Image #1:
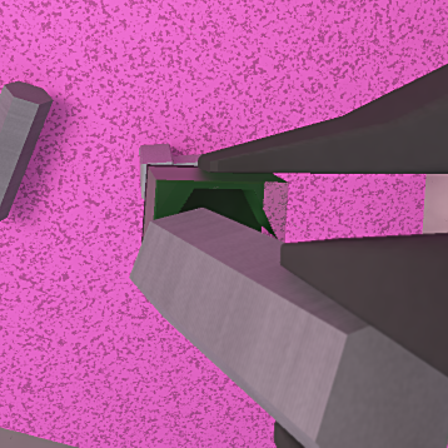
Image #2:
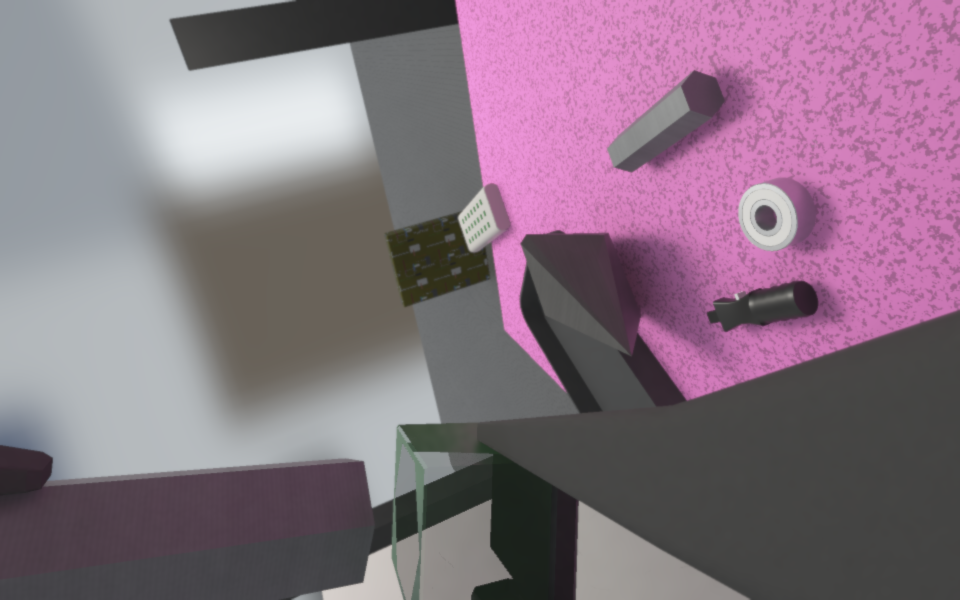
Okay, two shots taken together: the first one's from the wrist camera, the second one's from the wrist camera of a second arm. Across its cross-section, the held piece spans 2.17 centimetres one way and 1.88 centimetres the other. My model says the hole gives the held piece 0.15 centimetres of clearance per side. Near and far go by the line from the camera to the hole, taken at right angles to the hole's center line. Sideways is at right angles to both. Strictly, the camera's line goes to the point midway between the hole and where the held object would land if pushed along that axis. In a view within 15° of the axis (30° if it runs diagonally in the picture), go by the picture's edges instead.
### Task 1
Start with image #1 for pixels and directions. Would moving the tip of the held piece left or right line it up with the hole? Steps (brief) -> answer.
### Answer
Leading end at (183, 261), hole at (220, 241)
Gap along the axis ≈ 7.6 mm
Pushed straight in, it lands at (178, 251)
Its miss has a component of 42.5 px left
Scale that way ≈ 4.83 px/mm
Offset = 42.5 / 4.83 = 8.8 mm
Final answer: Right
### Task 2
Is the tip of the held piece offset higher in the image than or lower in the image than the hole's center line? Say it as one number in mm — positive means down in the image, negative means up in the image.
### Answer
1.4
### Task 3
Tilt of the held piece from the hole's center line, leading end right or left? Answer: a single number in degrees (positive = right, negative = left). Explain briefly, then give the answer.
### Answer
Leading end at (183, 261)
50 mm back along its center line: (327, 355)
If it were straight, that would be at (239, 377)
The difference has a component of 91.4 px right
At about 7.76 px/mm, that's 91.4 / 7.76 = 11.8 mm
Its back end leans asin(11.8 / 50) = 14° that way, so its leading end points left
Final answer: -14
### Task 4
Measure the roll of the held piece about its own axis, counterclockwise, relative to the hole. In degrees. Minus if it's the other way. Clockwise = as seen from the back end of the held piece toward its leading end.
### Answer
12
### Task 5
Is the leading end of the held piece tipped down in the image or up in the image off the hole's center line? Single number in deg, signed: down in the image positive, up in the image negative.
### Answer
1
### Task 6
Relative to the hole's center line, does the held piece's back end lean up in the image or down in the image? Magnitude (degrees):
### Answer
1° up
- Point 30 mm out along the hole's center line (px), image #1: (255, 287)
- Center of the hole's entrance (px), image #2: (405, 520)
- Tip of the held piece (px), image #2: (353, 516)
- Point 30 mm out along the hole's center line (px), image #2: (199, 536)
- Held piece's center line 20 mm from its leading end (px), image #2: (226, 532)
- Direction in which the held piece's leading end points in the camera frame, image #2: [0.86, 0.08, 0.50]
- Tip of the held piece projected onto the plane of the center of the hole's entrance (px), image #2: (397, 512)
